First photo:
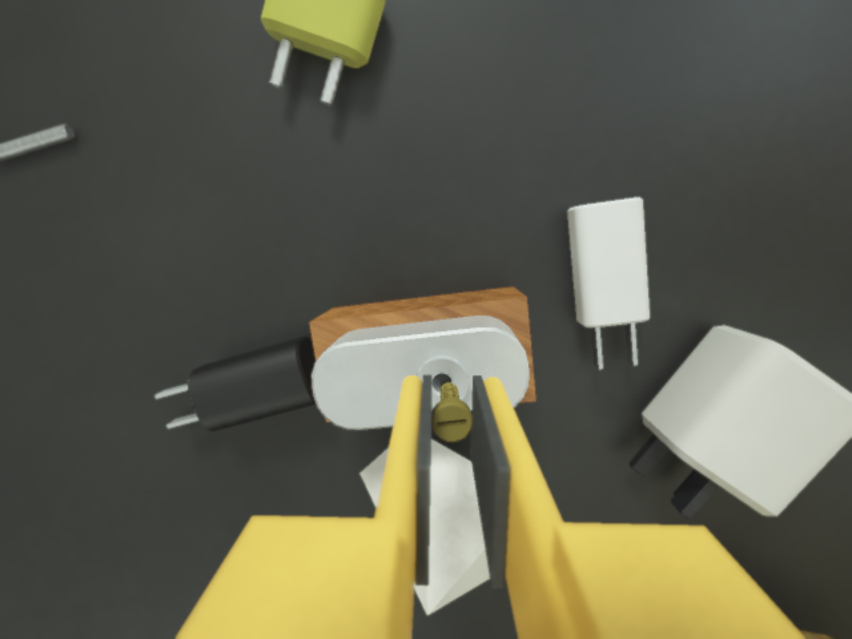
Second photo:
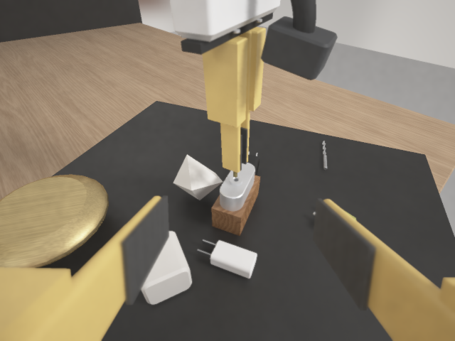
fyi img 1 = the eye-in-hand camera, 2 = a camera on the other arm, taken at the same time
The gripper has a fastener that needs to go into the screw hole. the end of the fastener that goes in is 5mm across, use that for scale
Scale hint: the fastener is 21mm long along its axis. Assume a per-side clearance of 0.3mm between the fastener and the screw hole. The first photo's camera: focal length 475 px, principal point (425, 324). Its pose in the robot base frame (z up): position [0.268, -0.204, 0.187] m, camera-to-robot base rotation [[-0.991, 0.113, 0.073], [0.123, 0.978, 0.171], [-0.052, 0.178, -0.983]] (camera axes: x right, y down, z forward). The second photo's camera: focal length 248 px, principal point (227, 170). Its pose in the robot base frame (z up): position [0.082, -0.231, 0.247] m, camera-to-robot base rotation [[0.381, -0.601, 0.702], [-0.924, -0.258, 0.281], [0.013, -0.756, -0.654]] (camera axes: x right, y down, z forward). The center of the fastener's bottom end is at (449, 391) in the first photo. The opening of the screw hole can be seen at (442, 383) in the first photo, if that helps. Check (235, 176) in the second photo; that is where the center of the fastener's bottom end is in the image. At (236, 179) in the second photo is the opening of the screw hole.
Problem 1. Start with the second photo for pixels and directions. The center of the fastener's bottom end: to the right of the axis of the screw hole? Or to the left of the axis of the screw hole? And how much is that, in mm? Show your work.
Leading end at (235, 176), screw hole at (236, 179)
Gap along the axis ≈ 6.0 mm
Pushed straight in, it lands at (235, 180)
Its miss has a component of 0.8 px to the left
Scale that way ≈ 0.9 px/mm
Offset = 0.8 / 0.9 = 0.9 mm
So: 0.9 mm left

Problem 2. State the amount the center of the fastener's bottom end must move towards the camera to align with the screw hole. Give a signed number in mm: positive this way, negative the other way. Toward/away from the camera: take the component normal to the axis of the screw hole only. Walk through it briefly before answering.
The second photo: leading end at (235, 176), screw hole at (236, 179)
The first photo: leading end at (449, 391), screw hole at (442, 383)
Let g be the gap along the axis, d the offset away from the second photo's camera, and s the offset to the right in the second photo
s ≈ -0.9 mm
In the second photo it looks 3.2 mm out along the axis: 0.73 g + 0.68 d = 3.2
In the first photo it looks 2.0 mm across the axis (right is positive): -0.87 d - 0.48 s = 2.0
Solving: g = 6.1 mm, d = -1.8 mm
So: -1.8
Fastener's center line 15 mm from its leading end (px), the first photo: (451, 412)
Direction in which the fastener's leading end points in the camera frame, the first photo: [0.02, -0.20, 0.98]
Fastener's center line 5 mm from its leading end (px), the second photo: (235, 172)
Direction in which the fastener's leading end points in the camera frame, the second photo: [0.02, 0.74, 0.67]
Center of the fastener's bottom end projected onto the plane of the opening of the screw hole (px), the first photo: (449, 384)
